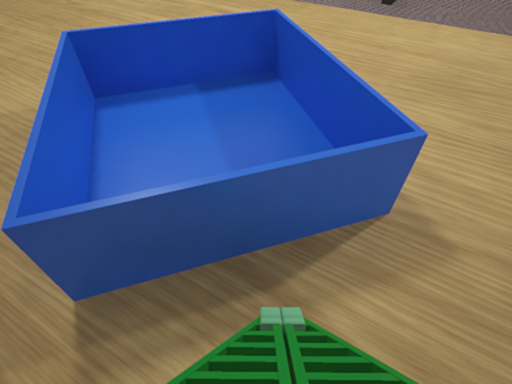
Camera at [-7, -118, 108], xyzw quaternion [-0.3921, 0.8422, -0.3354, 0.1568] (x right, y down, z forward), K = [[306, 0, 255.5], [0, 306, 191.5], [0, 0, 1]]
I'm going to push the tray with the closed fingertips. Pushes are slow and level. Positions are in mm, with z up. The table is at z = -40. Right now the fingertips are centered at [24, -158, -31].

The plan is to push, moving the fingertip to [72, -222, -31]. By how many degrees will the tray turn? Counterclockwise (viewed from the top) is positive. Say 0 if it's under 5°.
10

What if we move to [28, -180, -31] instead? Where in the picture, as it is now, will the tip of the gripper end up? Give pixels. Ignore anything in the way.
[307, 290]

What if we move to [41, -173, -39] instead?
[277, 287]
